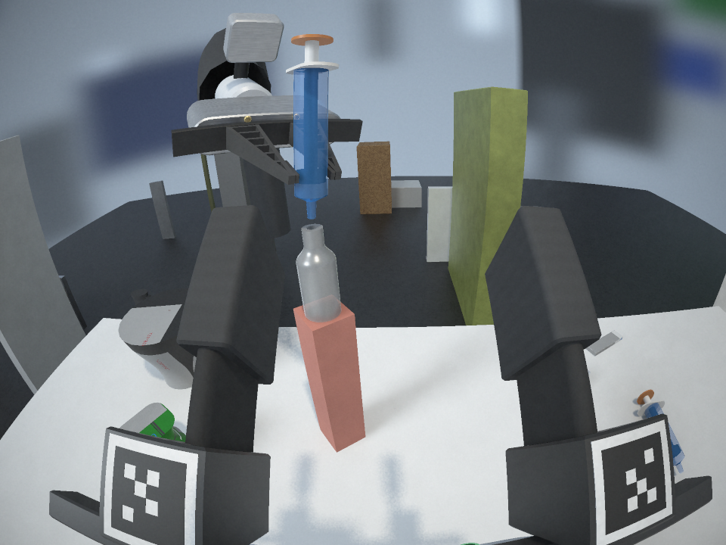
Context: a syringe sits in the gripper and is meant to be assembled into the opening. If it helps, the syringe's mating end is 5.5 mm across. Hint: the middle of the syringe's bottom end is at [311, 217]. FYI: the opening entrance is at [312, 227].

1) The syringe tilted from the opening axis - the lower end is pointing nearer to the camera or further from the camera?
Nearer

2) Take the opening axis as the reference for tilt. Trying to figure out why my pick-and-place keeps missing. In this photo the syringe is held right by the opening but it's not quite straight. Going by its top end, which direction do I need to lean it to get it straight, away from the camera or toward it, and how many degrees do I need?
Toward the camera, 2.0°

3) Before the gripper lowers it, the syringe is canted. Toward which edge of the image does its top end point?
Right

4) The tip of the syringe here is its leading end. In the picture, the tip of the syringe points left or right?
left

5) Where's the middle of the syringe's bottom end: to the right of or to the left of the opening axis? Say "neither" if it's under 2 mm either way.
neither

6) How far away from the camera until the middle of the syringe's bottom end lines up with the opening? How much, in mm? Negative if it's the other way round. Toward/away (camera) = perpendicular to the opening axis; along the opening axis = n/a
1.6

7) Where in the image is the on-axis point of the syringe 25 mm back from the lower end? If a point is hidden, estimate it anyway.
[310, 170]

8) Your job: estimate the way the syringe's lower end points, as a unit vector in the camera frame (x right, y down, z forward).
[-0.03, 0.90, 0.43]

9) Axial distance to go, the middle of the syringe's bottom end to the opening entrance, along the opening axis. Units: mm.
6.0 mm

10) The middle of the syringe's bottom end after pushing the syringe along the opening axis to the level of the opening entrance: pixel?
[312, 228]

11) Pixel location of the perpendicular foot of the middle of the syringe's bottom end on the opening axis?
[310, 217]
